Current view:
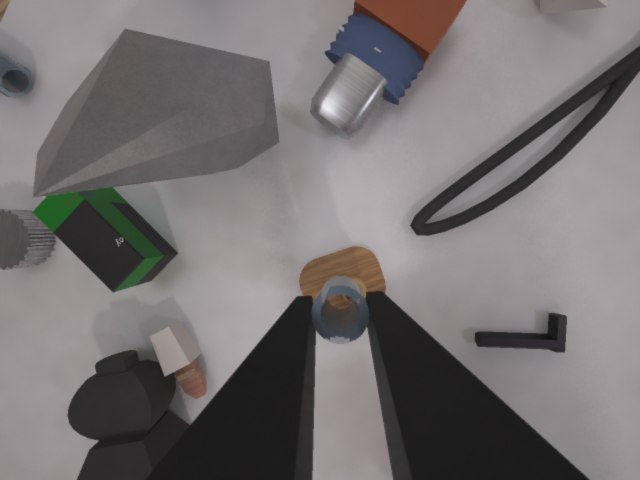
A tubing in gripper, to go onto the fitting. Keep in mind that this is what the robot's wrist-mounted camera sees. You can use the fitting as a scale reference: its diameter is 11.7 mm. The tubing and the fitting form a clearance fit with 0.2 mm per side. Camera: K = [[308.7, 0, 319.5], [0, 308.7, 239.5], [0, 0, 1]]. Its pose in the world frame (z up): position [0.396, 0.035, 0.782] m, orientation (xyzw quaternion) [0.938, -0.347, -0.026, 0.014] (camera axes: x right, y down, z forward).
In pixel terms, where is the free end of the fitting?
(355, 293)
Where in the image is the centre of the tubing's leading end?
(340, 295)
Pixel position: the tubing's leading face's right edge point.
(360, 295)
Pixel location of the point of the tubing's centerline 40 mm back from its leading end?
(340, 311)
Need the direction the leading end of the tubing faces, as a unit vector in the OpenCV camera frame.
[0.07, 0.05, 1.00]
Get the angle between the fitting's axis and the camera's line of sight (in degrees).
13°
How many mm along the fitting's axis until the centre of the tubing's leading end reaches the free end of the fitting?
Unclear from nearly end-on: about 0 to 15 mm. A side view would help.
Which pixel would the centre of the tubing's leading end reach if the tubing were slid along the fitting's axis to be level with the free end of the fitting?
(340, 294)
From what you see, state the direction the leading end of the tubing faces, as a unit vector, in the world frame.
[-0.04, -0.09, -0.99]
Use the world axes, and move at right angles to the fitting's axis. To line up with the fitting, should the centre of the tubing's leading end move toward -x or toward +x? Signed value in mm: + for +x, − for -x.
+5.2
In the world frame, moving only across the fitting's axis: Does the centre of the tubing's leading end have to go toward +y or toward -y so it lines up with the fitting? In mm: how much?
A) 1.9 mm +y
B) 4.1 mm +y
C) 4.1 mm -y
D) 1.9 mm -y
C
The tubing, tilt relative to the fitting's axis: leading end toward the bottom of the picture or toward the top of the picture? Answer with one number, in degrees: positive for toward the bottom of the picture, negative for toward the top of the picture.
+5
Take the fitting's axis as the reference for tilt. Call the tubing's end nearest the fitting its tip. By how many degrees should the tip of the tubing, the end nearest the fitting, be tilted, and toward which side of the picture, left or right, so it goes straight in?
2° to the left
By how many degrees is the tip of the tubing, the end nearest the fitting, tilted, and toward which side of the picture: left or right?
2° to the right
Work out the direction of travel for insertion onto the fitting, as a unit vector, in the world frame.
[0.00, 0.00, -1.00]
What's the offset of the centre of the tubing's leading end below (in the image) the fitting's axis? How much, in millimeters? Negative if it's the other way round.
+0.3
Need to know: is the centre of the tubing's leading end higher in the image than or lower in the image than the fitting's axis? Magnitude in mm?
lower, 0.3 mm
